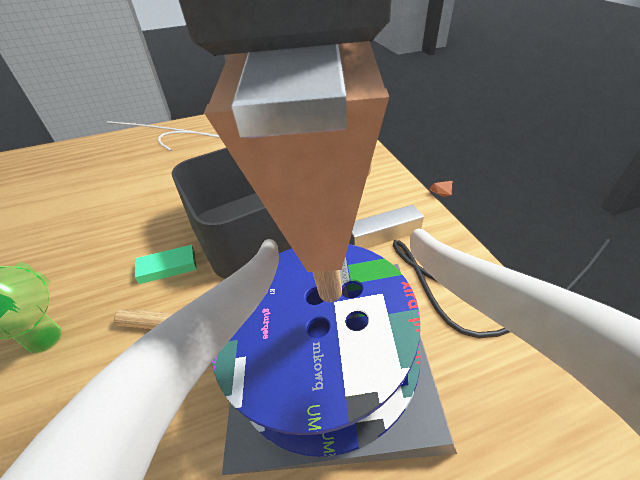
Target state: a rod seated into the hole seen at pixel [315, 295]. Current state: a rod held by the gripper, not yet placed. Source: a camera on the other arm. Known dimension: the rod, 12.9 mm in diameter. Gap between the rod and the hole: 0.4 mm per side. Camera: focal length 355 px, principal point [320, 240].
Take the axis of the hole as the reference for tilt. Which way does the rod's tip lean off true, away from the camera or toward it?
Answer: Away

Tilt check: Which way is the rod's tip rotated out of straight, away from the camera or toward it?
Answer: The tip is rotated 13° away from the camera.

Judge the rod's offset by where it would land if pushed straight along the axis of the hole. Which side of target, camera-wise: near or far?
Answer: Near.

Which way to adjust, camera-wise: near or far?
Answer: Far.

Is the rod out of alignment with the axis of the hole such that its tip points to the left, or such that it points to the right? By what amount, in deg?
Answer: 1° left
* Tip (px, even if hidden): [330, 292]
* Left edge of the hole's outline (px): [305, 298]
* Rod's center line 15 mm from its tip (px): [327, 279]
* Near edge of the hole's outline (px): [318, 303]
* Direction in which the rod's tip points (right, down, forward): [0.11, 0.54, 0.84]
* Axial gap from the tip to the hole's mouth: 24 mm
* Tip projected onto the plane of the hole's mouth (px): [337, 316]
